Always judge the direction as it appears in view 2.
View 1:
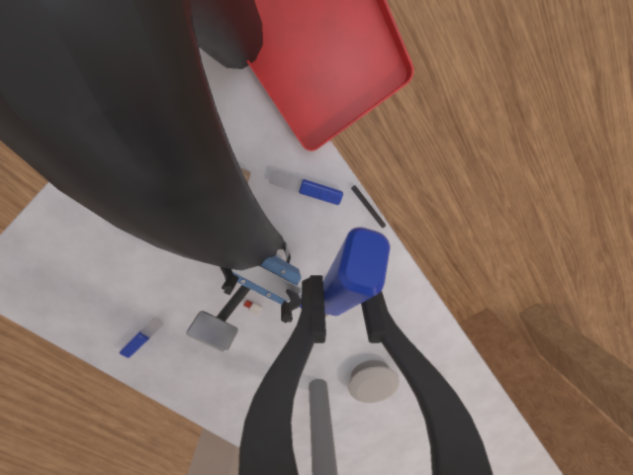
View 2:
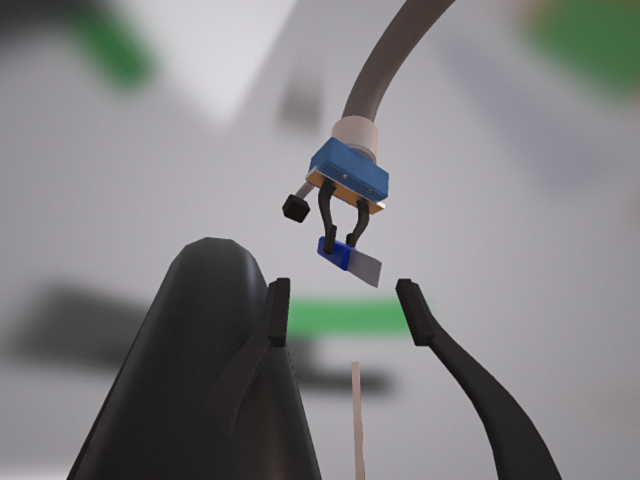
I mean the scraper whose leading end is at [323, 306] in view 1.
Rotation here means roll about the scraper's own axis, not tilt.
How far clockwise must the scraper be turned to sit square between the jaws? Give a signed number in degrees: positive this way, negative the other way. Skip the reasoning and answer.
16
